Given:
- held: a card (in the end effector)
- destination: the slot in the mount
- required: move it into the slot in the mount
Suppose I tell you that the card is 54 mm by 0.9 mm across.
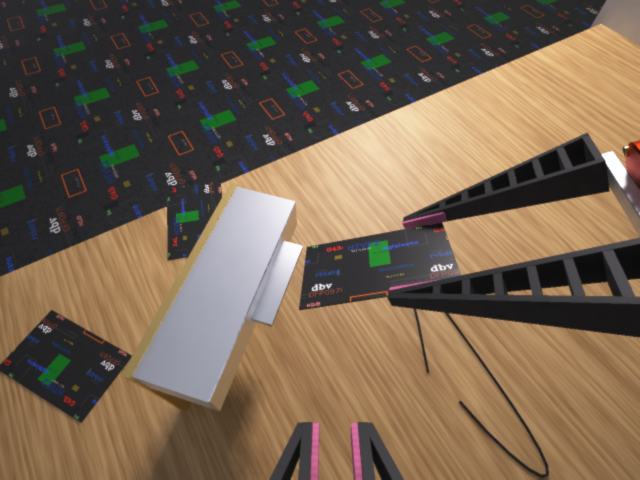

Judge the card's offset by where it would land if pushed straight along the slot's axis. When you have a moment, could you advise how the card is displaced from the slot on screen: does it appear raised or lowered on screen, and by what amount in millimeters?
Raised, 7.5 mm
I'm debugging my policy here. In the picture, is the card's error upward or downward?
Upward
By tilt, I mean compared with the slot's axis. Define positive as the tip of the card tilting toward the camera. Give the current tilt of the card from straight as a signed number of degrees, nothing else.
-7.1
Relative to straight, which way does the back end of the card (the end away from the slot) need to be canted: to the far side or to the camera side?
Far side
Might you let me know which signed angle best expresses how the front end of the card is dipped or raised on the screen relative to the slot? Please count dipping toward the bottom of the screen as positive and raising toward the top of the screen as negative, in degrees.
+24.2°
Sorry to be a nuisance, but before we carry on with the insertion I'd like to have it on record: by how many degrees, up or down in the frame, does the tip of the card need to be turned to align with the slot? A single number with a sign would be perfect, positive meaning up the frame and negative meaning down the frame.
+24.2°
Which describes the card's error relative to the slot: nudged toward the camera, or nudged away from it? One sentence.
It's nudged toward the camera.
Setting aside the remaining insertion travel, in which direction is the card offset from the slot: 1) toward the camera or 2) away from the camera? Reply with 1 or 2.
1
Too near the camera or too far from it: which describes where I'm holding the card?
Too near the camera.
